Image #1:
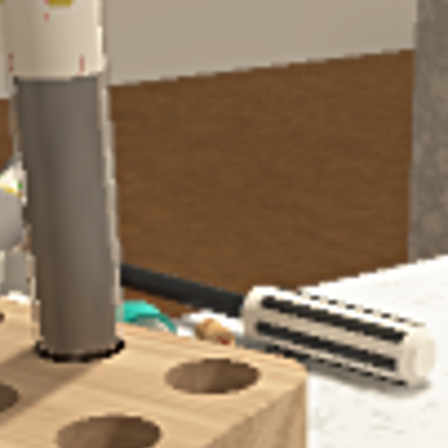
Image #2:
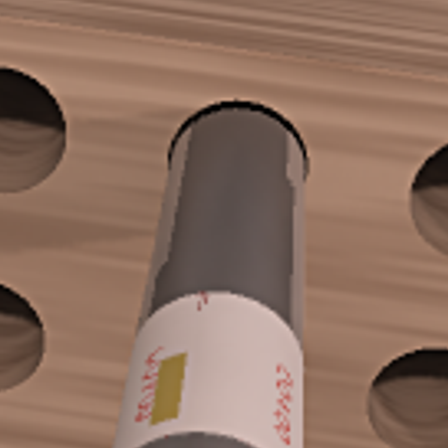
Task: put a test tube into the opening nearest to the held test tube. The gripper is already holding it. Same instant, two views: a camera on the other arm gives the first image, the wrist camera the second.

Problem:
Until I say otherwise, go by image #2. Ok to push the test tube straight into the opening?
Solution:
Yes. It's lined up and straight, so guide it straight in.

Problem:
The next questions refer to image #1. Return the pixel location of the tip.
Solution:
(79, 342)

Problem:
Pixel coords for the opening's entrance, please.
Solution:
(79, 346)

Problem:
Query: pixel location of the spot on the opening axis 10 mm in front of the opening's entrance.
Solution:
(75, 302)

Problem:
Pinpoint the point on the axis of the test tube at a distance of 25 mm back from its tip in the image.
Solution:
(69, 228)

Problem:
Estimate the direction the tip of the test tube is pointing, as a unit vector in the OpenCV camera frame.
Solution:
[0.00, 0.88, 0.48]

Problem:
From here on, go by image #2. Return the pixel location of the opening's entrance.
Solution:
(237, 165)

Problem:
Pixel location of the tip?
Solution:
(237, 168)

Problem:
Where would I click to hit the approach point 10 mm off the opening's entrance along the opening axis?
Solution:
(234, 193)

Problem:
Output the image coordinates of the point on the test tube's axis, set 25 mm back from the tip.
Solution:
(229, 244)

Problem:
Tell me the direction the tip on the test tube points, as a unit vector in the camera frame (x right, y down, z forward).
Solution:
[0.11, -0.42, 0.90]

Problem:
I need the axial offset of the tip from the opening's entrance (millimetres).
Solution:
1

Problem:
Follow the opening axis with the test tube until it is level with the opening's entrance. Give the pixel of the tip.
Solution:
(238, 165)

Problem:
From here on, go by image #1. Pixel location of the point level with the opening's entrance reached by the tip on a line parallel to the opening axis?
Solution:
(79, 346)
